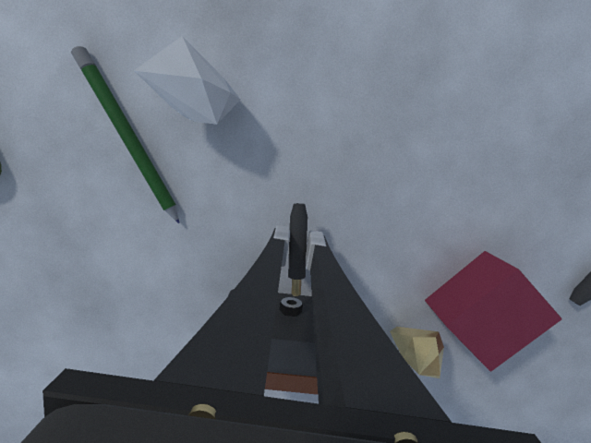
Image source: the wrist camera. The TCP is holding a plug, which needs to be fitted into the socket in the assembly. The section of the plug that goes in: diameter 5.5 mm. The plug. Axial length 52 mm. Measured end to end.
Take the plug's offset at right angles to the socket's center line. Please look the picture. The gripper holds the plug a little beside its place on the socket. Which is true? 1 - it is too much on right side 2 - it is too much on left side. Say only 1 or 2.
1
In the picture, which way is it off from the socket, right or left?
right
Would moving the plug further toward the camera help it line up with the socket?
Yes
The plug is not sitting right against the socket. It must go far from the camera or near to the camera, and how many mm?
Near to the camera, by 3 mm.
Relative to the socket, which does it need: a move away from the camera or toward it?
toward
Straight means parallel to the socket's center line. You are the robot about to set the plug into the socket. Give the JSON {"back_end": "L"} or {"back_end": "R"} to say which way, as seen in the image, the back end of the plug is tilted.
{"back_end": "L"}
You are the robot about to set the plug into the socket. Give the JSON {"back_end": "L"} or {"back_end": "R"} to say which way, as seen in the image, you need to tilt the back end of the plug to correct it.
{"back_end": "R"}
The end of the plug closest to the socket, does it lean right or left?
It leans right.
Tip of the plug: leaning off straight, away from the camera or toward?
Toward
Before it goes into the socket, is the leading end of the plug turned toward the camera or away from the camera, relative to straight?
toward
